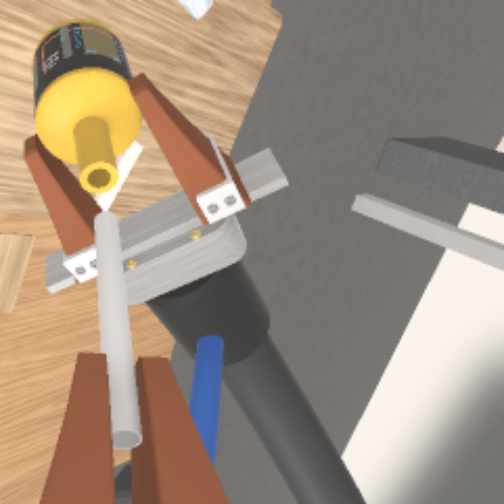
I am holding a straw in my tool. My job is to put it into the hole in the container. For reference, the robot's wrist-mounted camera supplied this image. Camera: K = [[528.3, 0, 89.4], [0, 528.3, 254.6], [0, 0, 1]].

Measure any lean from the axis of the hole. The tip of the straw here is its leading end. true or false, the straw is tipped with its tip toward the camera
false

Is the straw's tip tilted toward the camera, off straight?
No.

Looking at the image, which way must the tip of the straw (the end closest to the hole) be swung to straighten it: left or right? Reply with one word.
left
